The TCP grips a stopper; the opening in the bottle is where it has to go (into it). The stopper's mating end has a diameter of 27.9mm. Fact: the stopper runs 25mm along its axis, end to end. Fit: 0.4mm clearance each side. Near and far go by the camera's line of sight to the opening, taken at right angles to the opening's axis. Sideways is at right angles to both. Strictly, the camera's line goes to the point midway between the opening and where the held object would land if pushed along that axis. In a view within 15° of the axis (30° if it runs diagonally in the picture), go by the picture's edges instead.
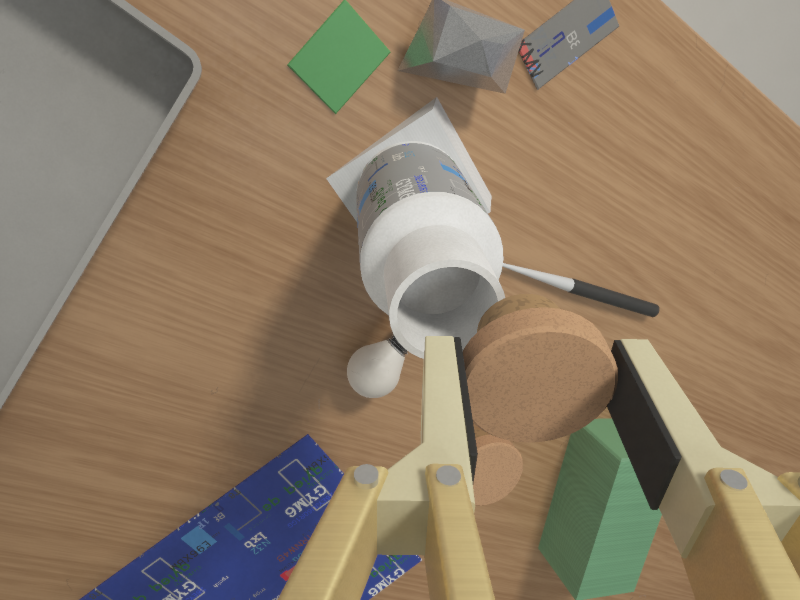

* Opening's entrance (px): [448, 313]
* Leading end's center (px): [520, 330]
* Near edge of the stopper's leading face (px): [507, 296]
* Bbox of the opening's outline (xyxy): [397, 267, 498, 355]
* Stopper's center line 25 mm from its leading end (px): [538, 390]
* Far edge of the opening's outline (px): [465, 351]
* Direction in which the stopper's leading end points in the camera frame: [0.00, -0.57, 0.82]
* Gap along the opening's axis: 0.17 cm
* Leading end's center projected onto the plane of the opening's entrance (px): [519, 327]
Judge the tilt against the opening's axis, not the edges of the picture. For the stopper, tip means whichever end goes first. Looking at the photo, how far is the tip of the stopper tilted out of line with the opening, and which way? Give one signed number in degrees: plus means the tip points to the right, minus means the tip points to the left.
6°
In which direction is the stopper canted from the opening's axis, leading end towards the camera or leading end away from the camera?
Towards
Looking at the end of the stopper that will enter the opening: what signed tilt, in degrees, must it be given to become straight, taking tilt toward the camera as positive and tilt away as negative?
-3°
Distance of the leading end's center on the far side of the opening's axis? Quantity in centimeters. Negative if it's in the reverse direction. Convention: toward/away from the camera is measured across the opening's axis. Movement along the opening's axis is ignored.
1.36
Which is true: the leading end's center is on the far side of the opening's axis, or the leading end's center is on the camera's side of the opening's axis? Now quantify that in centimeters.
Far side, 1.36 cm
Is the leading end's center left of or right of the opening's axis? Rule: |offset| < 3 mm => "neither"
Right
